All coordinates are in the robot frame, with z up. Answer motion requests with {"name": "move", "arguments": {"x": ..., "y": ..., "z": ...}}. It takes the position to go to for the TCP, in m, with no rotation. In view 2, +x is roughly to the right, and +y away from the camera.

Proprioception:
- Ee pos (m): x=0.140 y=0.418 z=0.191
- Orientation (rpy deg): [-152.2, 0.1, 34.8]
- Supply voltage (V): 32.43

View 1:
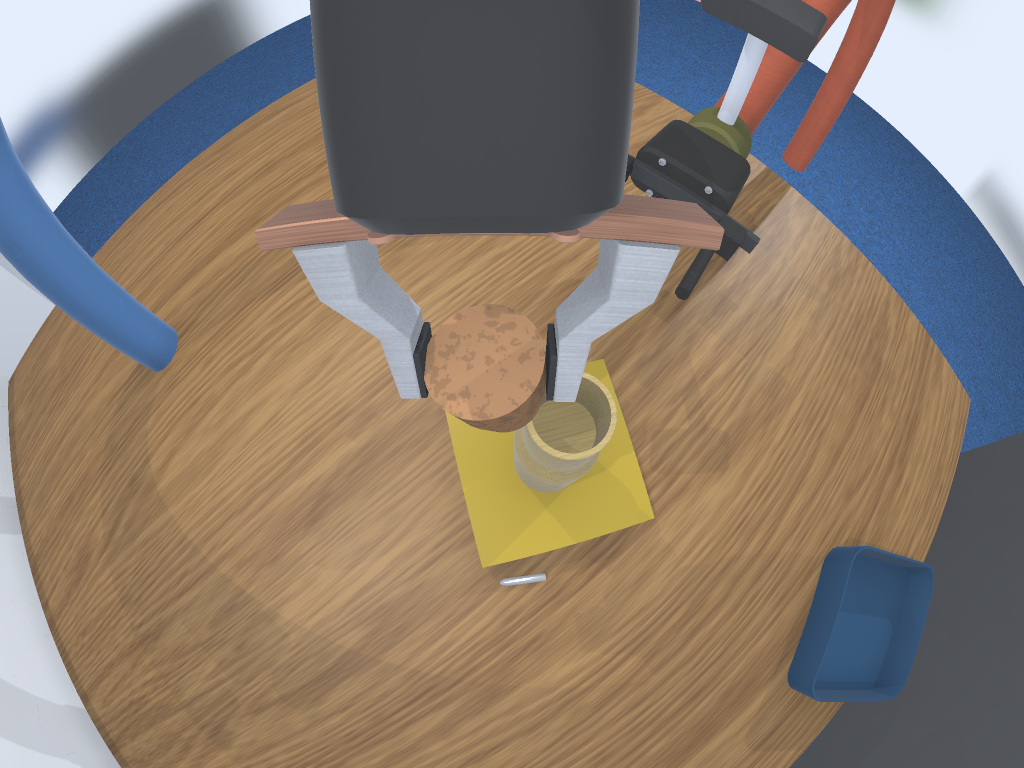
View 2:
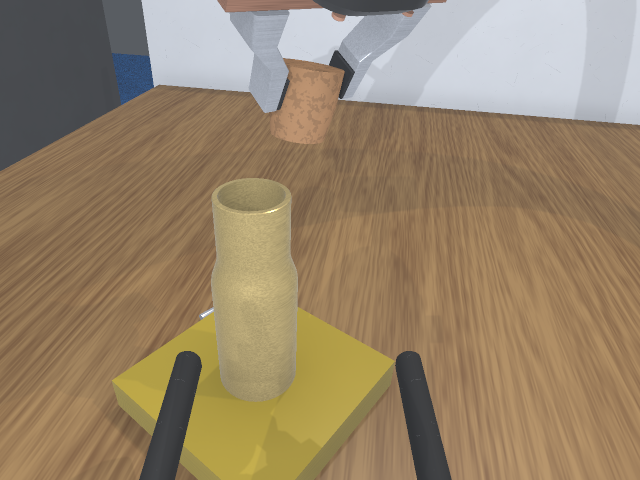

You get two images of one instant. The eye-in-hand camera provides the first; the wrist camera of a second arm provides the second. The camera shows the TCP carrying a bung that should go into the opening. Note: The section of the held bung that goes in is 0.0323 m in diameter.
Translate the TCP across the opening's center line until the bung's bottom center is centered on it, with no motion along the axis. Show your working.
Now at x=0.140 y=0.418 z=0.191
Move by x=-0.022 y=-0.016 z=0.000
x: 0.140 - 0.022 = 0.118
y: 0.418 - 0.016 = 0.402
z: 0.191 + 0.000 = 0.191
=> {"name": "move", "arguments": {"x": 0.118, "y": 0.402, "z": 0.191}}
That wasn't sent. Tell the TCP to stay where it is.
{"name": "move", "arguments": {"x": 0.140, "y": 0.418, "z": 0.191}}
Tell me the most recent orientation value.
[-152.2, 0.1, 34.8]
